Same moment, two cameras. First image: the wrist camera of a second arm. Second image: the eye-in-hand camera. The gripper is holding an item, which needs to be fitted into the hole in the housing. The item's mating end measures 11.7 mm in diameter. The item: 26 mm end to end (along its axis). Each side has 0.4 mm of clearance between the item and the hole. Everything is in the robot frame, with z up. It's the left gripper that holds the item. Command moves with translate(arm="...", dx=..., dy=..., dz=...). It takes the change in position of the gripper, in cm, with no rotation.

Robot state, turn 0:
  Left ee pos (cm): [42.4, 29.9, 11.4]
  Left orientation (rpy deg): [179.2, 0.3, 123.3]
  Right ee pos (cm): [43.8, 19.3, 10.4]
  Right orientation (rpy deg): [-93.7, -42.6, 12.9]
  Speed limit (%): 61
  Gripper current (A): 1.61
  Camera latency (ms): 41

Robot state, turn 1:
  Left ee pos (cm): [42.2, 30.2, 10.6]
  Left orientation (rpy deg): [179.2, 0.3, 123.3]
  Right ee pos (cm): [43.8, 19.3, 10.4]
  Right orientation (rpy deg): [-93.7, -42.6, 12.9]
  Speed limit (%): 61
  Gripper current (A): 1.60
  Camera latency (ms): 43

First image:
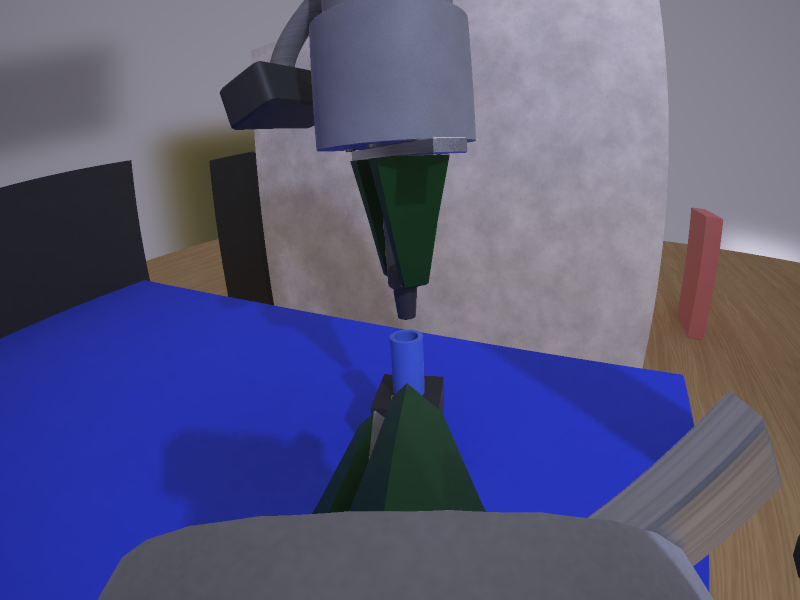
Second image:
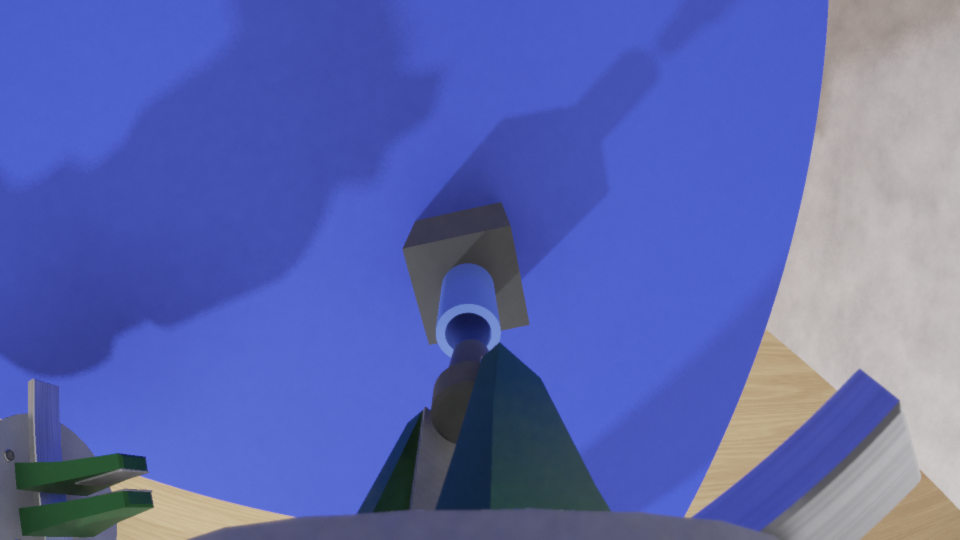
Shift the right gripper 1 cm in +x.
translate(arm="right", dx=1.0, dy=0.0, dz=0.0)
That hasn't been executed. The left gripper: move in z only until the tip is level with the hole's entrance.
translate(arm="left", dx=0.0, dy=0.0, dz=-1.1)
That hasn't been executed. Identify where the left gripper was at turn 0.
[42.4, 29.9, 11.4]
